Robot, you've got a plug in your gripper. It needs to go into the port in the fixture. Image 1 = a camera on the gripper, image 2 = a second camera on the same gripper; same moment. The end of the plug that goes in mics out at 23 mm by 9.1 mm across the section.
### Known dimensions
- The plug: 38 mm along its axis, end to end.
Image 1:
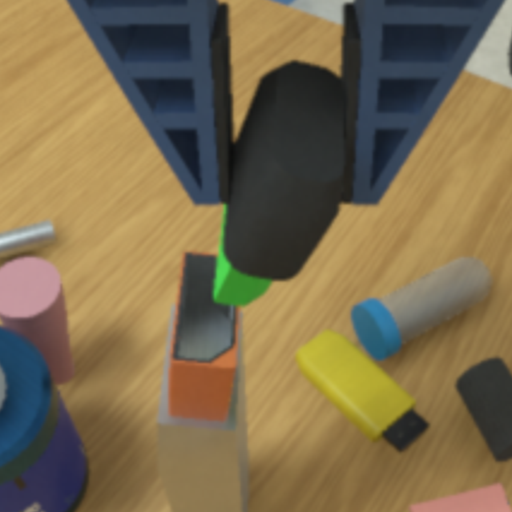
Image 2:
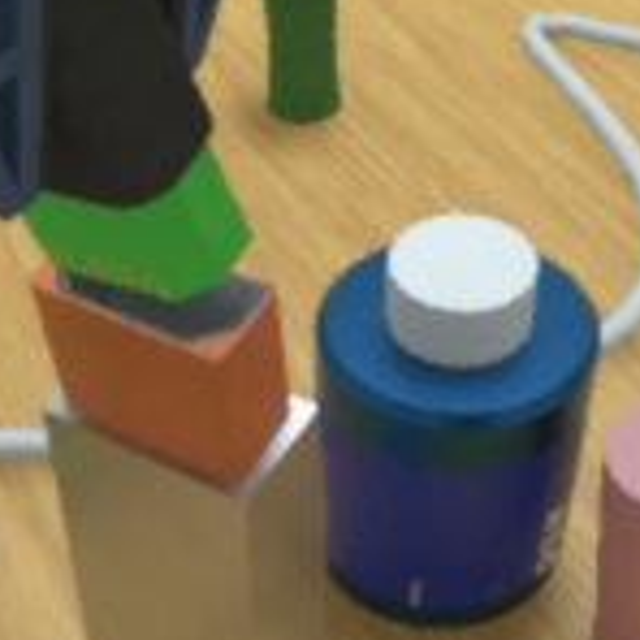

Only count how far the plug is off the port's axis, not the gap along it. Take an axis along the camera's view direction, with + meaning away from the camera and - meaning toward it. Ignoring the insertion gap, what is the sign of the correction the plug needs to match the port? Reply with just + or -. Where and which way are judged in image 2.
+
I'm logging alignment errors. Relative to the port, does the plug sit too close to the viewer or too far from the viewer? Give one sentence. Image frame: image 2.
It sits too close to the viewer.
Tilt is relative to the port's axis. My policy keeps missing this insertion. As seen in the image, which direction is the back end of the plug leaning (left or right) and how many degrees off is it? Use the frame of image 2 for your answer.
Left, 13 degrees
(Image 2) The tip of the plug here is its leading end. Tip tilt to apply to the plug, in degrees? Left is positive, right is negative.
+13°
